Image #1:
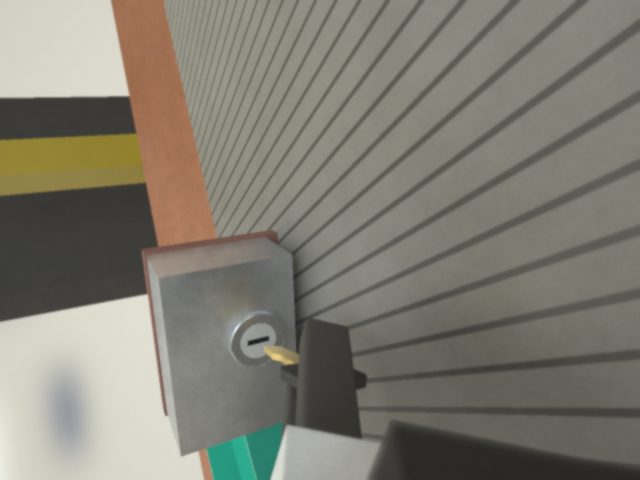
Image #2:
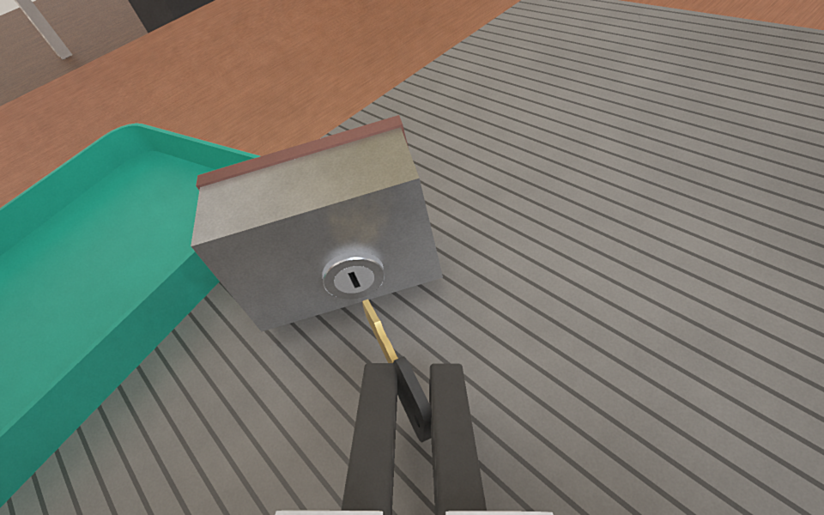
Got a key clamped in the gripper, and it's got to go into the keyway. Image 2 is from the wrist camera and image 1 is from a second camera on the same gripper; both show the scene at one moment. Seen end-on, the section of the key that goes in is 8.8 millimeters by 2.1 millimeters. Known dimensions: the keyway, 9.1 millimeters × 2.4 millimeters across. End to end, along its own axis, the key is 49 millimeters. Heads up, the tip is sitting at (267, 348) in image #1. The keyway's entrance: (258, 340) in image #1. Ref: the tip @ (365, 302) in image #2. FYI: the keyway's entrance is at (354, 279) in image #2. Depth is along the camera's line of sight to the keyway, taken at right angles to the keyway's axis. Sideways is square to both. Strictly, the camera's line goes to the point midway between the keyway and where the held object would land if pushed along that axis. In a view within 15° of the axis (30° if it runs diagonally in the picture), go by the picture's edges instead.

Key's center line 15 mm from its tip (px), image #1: (286, 358)
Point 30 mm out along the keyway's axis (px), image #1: (288, 377)
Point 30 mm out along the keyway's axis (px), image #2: (366, 348)
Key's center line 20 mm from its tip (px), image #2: (387, 349)
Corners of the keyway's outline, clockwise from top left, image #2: (347, 273), (353, 271), (360, 286), (354, 288)
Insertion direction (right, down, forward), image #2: [-0.21, -0.71, 0.67]
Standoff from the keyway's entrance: 12.2 mm
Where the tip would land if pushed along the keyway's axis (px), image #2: (360, 276)
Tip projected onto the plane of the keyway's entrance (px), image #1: (256, 335)
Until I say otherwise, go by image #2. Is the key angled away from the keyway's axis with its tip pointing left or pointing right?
Left
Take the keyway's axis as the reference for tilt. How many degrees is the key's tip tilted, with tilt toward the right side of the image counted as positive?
-13°
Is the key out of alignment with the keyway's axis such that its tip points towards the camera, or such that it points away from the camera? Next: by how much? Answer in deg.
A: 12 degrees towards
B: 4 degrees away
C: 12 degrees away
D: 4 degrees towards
D
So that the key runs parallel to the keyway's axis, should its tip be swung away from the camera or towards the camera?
Away
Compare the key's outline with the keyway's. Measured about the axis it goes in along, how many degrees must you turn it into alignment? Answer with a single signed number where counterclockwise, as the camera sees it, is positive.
+12 degrees
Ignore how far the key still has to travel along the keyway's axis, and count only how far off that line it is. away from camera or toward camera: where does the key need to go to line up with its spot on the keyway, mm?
away from camera, 1.2 mm
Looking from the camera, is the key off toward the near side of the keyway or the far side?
Near side
